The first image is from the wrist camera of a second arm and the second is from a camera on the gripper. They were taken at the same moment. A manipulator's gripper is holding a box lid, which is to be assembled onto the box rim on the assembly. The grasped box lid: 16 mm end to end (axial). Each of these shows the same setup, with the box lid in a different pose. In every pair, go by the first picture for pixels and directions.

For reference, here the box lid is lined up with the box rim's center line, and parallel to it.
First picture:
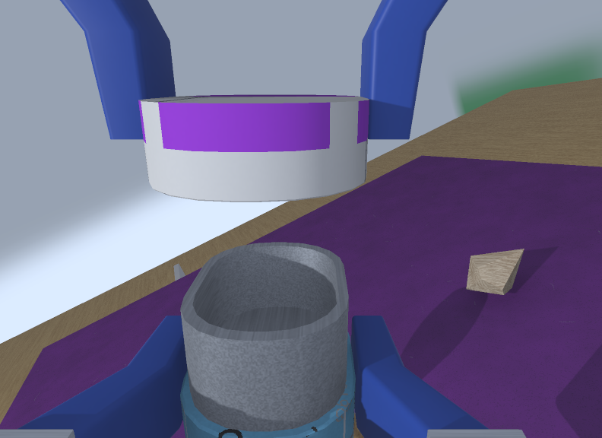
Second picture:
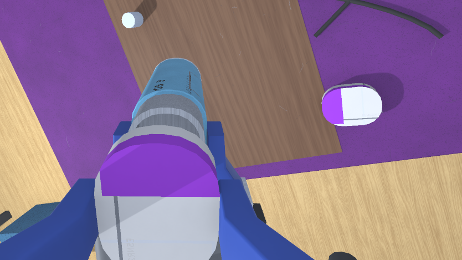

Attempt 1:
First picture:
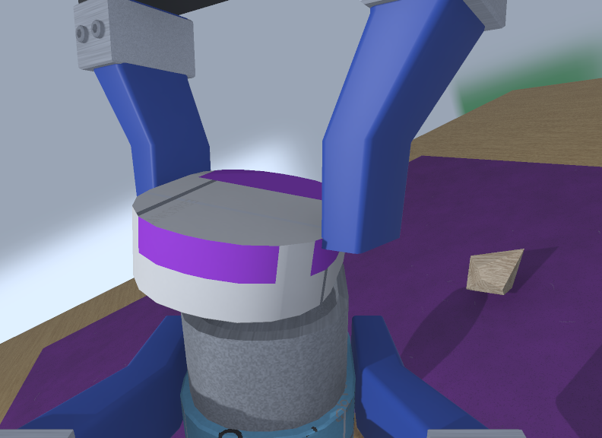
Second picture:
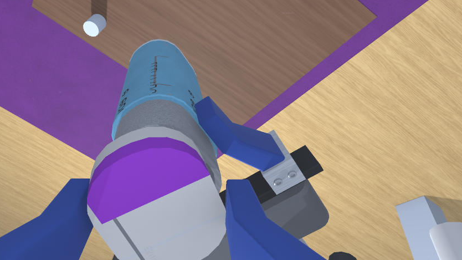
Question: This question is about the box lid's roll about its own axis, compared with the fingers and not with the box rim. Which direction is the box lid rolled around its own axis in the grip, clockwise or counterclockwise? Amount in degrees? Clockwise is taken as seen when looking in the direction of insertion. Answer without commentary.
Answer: Counterclockwise, 22°

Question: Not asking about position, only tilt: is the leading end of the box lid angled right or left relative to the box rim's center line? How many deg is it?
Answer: Left, 7°

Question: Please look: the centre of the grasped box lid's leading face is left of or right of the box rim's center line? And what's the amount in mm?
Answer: Left, 4.7 mm
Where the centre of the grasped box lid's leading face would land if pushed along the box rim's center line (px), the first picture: (252, 278)
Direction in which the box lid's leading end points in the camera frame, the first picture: [-0.13, 0.94, 0.32]

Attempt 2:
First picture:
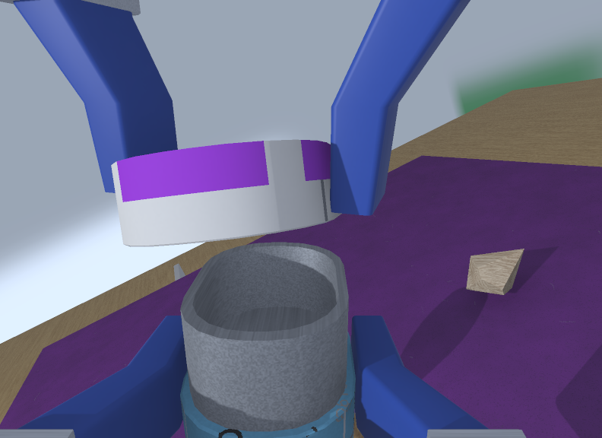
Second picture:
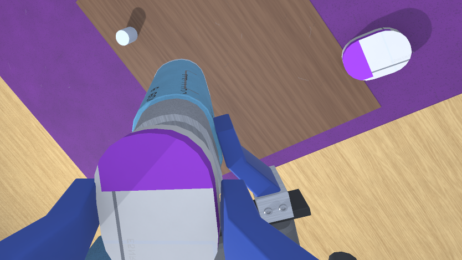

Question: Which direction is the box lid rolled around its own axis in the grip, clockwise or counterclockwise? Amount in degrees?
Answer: Counterclockwise, 7°

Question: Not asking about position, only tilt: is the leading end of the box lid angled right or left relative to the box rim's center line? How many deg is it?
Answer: Right, 4°

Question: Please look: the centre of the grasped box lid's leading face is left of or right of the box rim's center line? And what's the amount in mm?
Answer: Left, 4.9 mm
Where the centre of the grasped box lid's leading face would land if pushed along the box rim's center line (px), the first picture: (251, 283)
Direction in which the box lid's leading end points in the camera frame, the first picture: [0.11, 0.99, 0.08]

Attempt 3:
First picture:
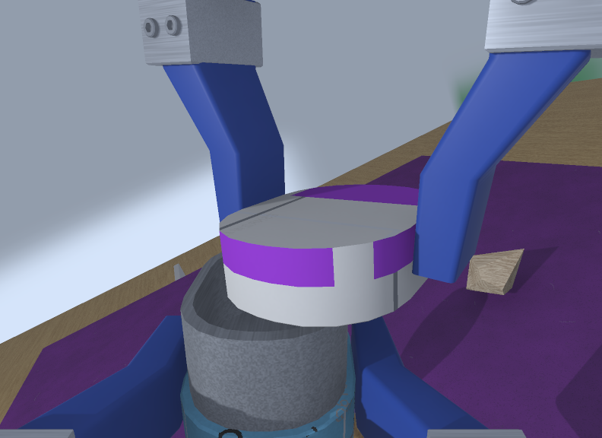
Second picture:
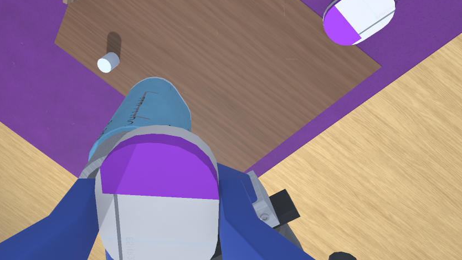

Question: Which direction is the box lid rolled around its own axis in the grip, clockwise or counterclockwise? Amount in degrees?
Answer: 0°

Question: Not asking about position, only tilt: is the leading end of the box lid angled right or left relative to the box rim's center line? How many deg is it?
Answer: Right, 3°

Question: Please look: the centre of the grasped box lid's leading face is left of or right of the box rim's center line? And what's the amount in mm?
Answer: Right, 17.6 mm
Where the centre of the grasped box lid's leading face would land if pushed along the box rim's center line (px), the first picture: (338, 278)
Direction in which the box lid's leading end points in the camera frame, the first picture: [0.06, 0.96, 0.27]

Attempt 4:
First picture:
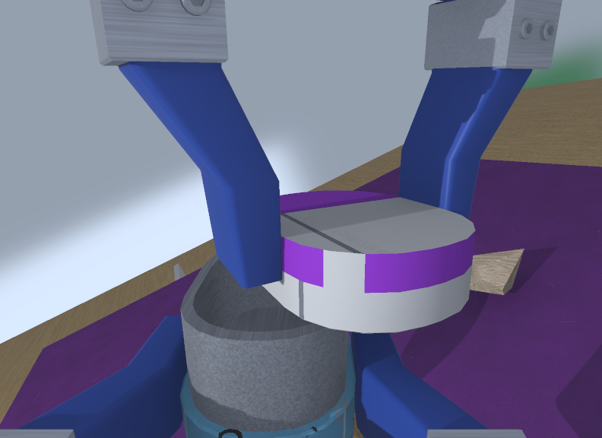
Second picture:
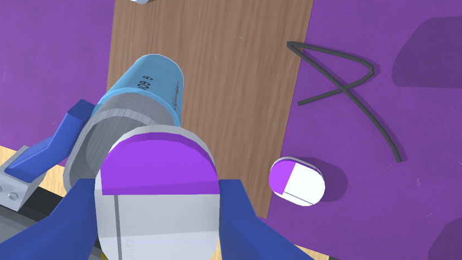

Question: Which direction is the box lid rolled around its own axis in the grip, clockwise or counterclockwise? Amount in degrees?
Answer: 0°

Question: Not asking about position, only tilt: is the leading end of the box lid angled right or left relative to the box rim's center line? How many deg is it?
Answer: 0°

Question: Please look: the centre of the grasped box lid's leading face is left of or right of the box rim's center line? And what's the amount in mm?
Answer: Right, 20.7 mm
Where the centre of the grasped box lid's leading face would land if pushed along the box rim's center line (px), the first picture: (350, 279)
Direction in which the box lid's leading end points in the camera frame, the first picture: [0.01, 0.97, 0.26]

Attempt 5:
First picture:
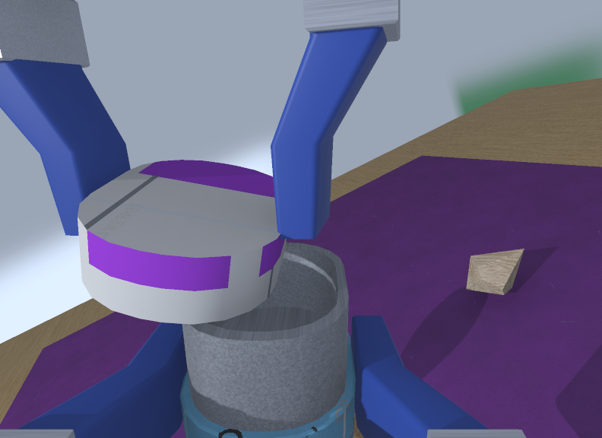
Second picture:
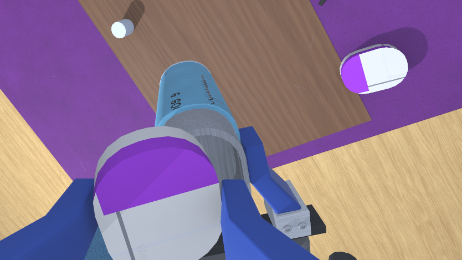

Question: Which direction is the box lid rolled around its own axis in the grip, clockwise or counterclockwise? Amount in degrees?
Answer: Counterclockwise, 8°

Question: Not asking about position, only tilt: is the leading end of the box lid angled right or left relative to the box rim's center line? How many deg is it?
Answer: Left, 8°

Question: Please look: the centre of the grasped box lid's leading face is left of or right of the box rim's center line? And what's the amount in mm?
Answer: Left, 18.3 mm
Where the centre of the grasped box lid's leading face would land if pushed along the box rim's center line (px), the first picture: (199, 270)
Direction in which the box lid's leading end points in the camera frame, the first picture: [-0.17, 0.90, 0.40]
